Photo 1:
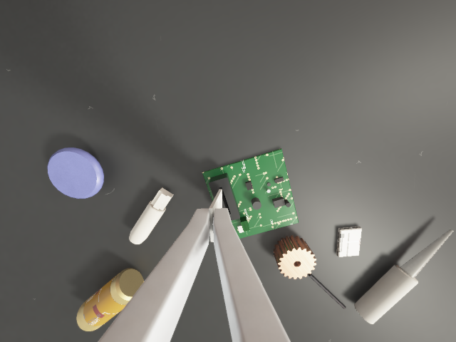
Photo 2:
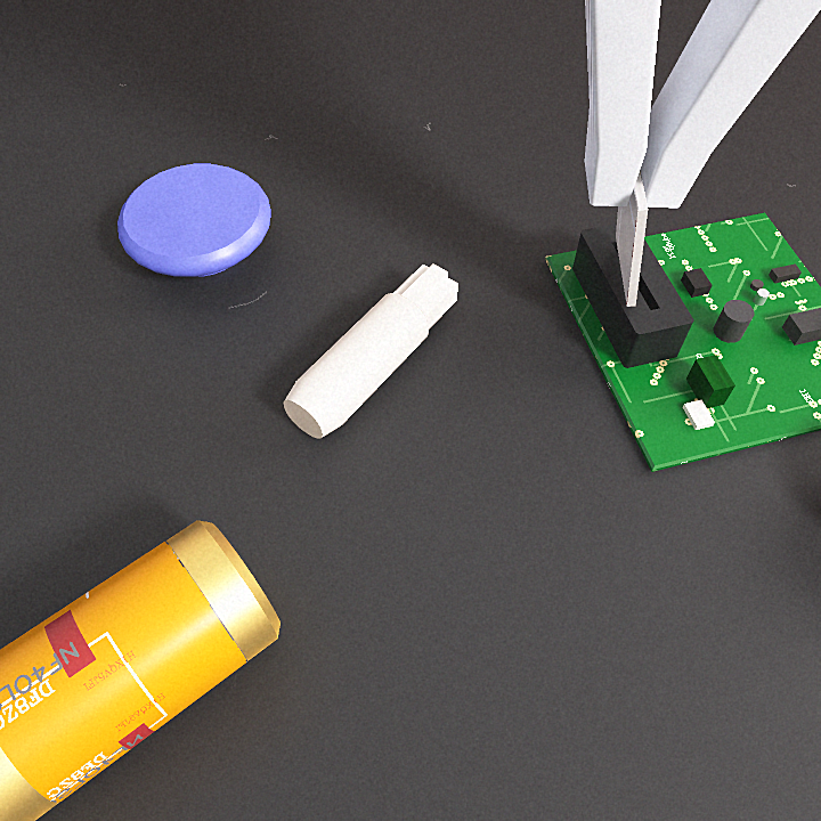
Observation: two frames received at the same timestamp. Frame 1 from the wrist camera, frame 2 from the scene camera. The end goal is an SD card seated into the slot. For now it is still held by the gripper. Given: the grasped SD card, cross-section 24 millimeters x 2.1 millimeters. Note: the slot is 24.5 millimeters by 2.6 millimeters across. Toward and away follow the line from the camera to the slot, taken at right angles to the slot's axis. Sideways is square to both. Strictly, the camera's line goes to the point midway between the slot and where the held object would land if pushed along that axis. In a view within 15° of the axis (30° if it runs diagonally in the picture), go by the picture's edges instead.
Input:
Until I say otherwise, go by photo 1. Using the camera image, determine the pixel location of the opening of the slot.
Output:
(224, 201)

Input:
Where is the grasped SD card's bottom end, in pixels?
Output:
(221, 203)

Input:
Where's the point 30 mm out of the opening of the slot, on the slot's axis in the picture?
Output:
(224, 220)

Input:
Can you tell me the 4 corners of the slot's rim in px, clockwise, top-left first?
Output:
(218, 187), (221, 186), (230, 213), (227, 214)

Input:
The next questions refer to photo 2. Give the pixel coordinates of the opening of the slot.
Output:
(635, 274)

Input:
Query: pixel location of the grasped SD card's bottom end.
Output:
(625, 270)

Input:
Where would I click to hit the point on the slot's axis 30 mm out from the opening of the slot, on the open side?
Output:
(666, 181)

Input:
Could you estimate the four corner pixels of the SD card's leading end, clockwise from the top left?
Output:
(615, 237), (623, 236), (635, 306), (626, 307)

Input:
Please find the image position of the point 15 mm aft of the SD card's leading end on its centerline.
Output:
(629, 227)

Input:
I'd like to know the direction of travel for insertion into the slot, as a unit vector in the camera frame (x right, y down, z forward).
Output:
[0.00, 0.55, 0.83]

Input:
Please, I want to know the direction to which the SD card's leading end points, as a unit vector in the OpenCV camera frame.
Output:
[0.16, 0.54, 0.83]

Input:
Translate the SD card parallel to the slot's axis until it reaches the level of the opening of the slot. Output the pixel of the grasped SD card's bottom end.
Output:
(623, 276)

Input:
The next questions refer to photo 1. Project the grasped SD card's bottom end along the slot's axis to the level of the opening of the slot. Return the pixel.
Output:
(221, 201)

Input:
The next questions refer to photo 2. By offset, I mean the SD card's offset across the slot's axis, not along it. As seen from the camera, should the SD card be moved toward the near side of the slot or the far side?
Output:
far

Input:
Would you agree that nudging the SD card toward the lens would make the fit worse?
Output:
Yes

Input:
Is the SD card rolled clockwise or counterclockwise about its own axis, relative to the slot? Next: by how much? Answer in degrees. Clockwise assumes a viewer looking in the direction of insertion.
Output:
17° clockwise

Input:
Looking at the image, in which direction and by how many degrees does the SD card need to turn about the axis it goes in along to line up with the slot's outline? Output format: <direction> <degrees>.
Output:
counterclockwise 17

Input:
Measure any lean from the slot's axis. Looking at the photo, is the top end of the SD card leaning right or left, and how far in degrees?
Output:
Left, 8°

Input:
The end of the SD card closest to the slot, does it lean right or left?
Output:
It leans right.

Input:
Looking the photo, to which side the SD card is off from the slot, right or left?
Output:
Left

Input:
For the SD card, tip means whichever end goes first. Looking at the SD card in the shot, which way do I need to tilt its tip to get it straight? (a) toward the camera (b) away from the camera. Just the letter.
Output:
a

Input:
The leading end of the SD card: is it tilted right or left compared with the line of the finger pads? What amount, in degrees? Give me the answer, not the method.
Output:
10° right
